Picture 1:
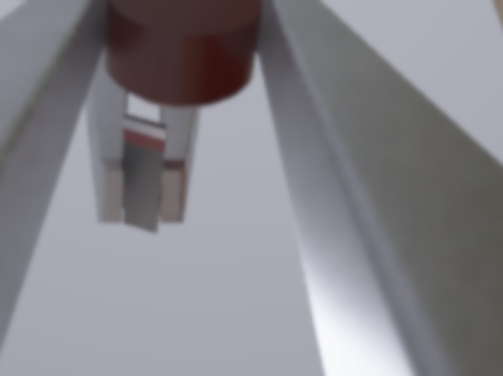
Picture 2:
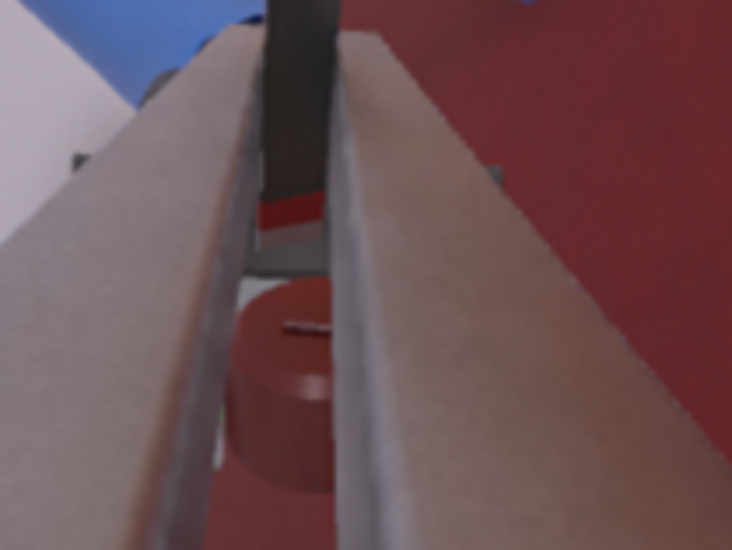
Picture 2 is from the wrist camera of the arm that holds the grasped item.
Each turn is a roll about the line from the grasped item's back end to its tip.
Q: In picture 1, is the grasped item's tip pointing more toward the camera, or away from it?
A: Toward
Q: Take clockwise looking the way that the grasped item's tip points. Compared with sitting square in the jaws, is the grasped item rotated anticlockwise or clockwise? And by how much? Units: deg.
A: 17° anticlockwise
